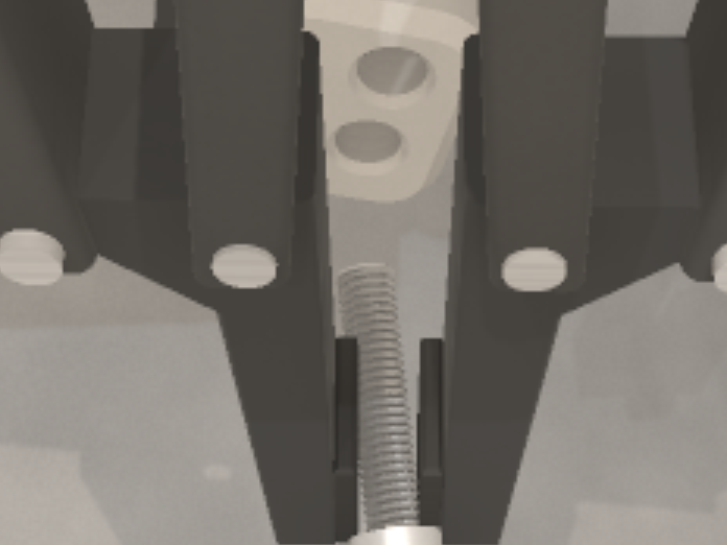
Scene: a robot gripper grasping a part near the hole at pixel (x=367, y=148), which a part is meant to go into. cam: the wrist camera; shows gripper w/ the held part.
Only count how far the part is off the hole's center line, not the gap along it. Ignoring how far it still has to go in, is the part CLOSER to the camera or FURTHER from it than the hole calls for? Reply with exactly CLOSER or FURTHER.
CLOSER

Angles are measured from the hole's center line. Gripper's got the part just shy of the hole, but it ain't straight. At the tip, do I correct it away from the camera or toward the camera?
Away

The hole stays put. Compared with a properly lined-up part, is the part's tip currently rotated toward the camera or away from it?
The tip is rotated 15.4° toward the camera.

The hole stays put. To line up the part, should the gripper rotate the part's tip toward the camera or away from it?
Rotate the tip 15.4° away from the camera.

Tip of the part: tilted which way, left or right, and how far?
7.3° to the left

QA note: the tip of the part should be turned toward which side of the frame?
Right
